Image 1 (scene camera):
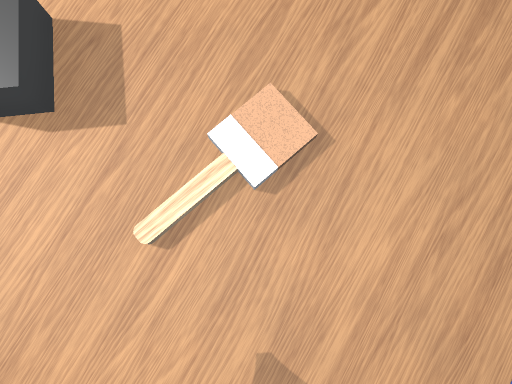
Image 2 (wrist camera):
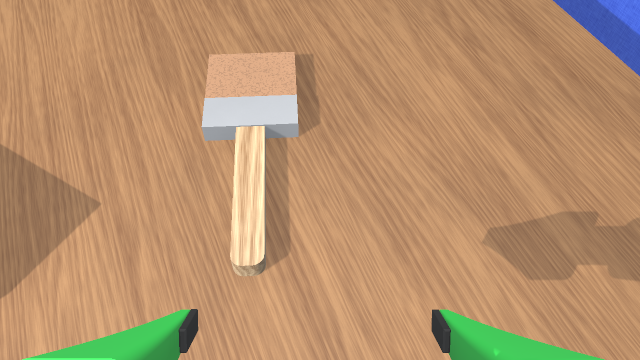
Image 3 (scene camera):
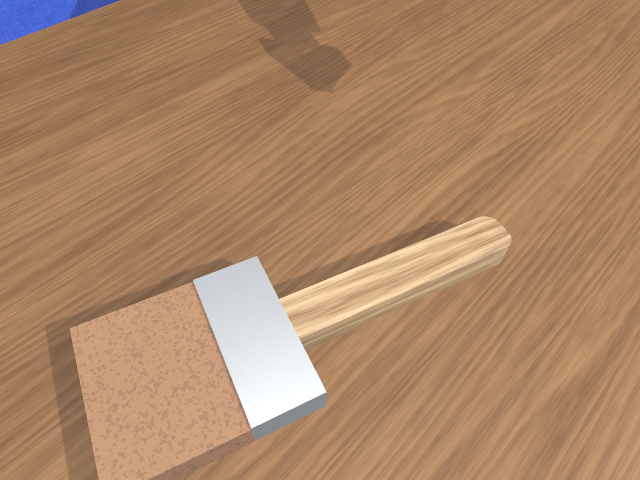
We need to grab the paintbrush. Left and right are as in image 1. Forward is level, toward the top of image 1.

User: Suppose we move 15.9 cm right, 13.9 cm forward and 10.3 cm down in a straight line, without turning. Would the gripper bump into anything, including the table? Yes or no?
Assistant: Yes
